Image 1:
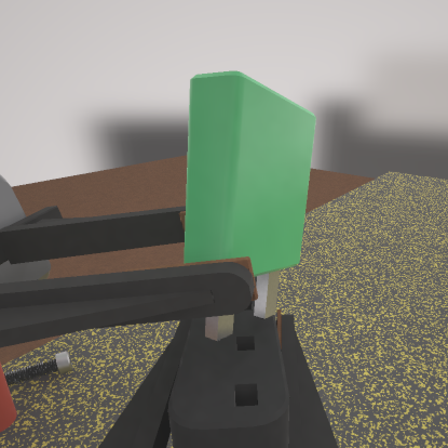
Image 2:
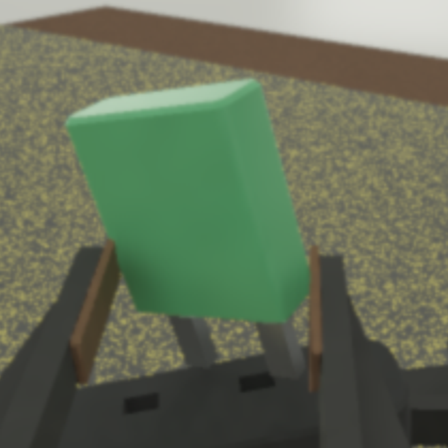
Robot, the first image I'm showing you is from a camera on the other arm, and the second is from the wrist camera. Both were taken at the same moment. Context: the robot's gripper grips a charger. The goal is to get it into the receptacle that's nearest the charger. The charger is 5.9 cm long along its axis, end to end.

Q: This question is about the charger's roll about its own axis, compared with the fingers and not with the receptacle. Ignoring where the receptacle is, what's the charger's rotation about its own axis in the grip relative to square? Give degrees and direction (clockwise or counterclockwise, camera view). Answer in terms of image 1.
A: 28° clockwise
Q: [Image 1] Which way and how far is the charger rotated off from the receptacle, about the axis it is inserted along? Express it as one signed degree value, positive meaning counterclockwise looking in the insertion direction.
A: -36°
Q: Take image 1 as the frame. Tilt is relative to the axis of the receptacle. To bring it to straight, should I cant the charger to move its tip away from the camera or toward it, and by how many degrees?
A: Tip away from the camera, 7°
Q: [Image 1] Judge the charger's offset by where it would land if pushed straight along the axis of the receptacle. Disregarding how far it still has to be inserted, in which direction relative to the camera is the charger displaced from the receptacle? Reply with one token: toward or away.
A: away
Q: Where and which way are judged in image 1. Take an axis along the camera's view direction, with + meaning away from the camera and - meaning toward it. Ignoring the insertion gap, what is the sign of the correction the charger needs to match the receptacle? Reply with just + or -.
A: -
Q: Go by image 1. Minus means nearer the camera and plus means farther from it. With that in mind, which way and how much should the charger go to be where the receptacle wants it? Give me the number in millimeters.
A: -13.1 mm
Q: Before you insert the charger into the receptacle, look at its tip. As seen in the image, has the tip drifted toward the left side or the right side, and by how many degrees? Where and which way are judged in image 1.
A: The left side, 6 degrees
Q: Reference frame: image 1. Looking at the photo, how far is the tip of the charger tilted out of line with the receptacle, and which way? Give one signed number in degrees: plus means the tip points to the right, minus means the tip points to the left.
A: -6°
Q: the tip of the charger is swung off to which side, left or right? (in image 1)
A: left
